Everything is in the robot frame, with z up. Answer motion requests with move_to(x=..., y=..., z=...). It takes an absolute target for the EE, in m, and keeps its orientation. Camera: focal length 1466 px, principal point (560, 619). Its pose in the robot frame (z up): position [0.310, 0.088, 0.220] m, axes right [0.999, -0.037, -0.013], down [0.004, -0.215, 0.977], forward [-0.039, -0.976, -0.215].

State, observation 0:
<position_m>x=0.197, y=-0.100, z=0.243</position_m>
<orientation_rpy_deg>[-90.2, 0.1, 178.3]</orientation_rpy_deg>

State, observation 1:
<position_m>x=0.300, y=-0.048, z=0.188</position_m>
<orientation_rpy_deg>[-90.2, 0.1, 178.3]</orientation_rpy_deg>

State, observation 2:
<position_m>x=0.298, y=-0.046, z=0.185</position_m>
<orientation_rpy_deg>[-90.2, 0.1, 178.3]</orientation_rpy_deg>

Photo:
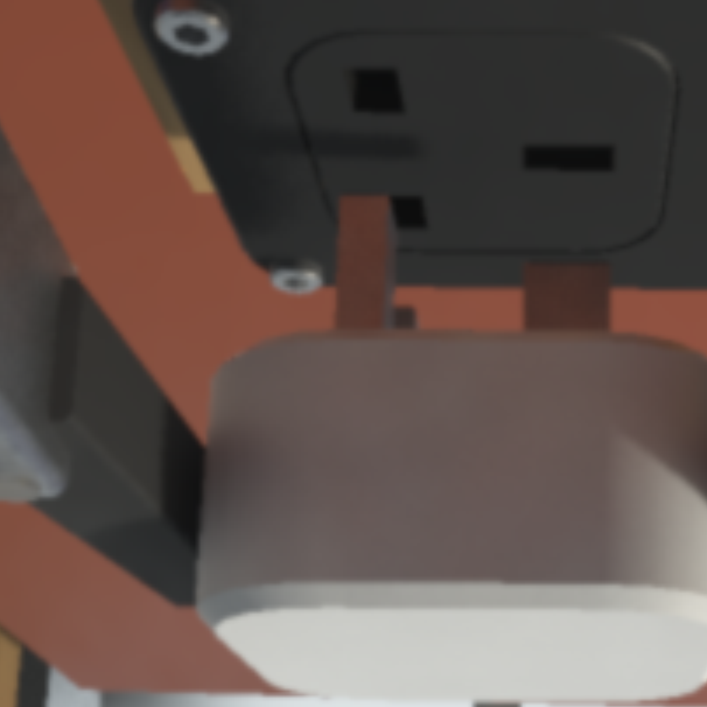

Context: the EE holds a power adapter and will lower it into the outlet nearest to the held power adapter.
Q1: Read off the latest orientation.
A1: [-90.2, 0.1, 178.3]
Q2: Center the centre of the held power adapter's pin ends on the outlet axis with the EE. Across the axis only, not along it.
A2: move_to(x=0.298, y=-0.046, z=0.185)
